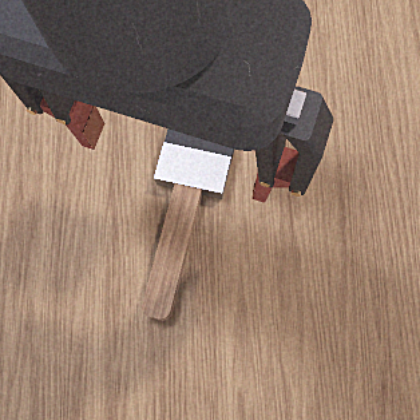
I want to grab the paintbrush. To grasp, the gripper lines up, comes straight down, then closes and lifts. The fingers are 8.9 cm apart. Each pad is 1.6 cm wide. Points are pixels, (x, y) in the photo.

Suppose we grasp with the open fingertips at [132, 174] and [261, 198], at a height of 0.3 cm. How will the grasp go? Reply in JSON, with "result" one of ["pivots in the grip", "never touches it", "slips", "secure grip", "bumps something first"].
{"result": "secure grip"}
